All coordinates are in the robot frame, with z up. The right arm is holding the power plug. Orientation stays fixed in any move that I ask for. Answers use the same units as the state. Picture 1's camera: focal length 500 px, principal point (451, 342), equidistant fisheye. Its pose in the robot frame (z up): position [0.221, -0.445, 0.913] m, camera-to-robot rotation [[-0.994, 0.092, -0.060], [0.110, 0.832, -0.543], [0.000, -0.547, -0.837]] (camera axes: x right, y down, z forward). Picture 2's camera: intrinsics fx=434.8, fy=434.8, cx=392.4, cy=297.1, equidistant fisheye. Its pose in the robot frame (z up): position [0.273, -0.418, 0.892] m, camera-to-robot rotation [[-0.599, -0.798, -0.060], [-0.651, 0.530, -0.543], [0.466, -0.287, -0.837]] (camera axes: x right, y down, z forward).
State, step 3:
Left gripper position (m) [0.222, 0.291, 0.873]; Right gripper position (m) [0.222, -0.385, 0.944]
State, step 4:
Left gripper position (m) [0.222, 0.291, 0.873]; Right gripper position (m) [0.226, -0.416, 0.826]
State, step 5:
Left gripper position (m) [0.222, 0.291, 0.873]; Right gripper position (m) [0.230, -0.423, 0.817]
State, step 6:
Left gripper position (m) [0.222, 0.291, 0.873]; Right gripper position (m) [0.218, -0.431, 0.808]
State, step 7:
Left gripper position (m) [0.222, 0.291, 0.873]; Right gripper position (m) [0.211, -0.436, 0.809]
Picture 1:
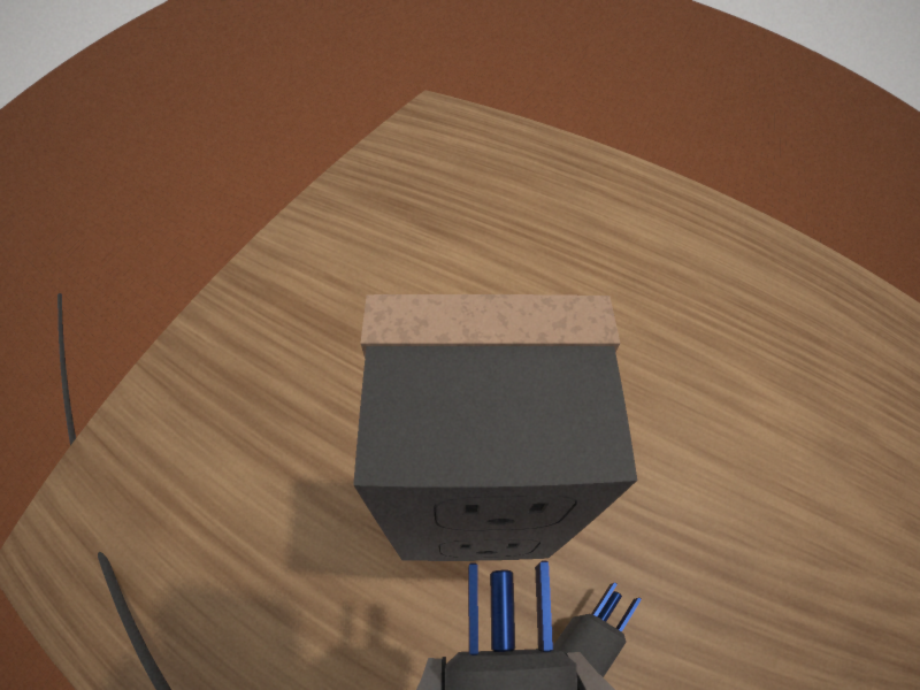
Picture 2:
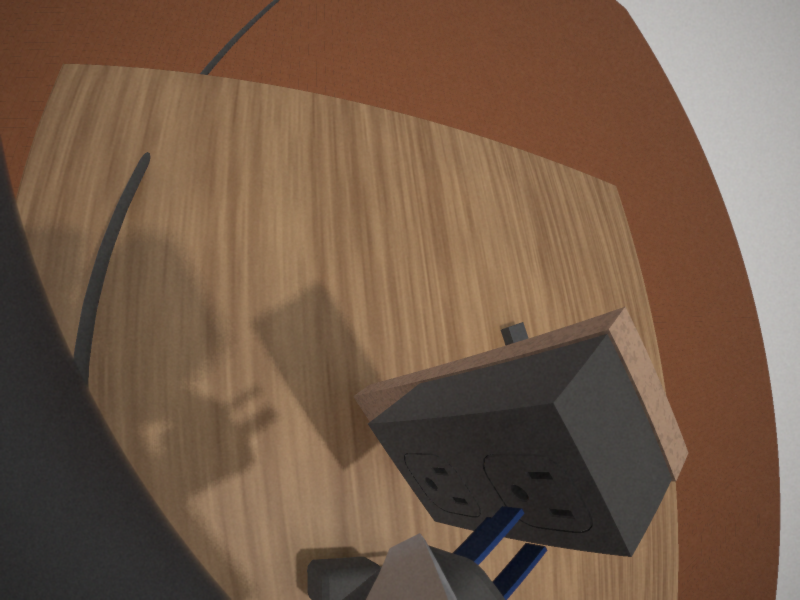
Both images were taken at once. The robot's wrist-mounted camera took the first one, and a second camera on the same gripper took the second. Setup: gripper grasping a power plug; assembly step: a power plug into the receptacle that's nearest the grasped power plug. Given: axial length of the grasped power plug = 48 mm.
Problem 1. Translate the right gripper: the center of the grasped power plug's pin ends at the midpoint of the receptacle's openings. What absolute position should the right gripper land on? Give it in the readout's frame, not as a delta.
[0.210, -0.447, 0.809]
